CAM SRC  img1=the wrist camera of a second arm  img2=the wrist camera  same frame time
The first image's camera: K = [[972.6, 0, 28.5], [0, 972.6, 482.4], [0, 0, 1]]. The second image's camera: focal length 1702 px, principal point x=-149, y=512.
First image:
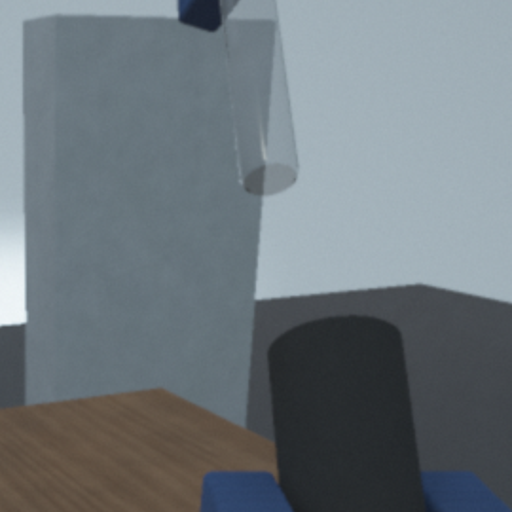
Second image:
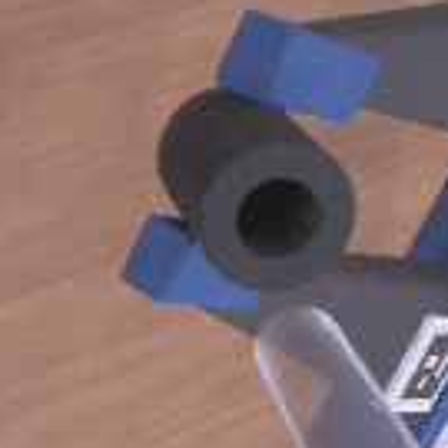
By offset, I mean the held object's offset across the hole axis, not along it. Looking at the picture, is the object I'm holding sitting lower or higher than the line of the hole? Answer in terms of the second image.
lower
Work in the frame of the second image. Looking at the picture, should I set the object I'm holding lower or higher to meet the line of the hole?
higher
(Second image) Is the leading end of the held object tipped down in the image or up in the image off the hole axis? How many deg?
up, 1°
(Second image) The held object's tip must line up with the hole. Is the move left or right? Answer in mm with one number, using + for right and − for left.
+3.7
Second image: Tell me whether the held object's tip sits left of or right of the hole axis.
left
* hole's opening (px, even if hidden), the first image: x=333, y=344
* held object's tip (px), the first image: x=269, y=180
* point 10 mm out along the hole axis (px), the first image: x=326, y=281
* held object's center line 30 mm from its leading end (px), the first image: x=250, y=22
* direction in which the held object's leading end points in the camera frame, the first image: [0.02, 0.94, -0.33]
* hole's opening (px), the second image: x=278, y=219
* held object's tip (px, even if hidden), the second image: x=296, y=343
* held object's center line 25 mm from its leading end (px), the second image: x=354, y=444
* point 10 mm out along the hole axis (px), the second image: x=298, y=243
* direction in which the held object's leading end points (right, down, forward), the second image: [0.03, -0.44, 0.90]
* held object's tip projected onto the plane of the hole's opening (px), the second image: x=241, y=262
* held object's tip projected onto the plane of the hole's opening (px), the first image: x=285, y=350
